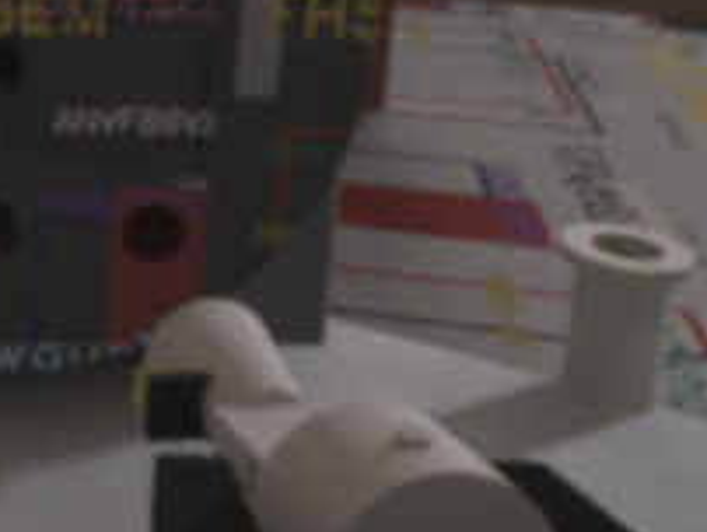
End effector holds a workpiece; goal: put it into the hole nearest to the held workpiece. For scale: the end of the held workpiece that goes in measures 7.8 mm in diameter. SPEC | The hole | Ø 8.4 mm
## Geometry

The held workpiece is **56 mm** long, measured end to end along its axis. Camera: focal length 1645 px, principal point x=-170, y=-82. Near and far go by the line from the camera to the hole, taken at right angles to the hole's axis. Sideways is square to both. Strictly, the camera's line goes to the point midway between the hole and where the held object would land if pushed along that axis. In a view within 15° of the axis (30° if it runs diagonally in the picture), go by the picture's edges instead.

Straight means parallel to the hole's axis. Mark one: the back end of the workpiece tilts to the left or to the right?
right
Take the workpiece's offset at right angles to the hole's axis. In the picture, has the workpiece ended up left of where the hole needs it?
Yes
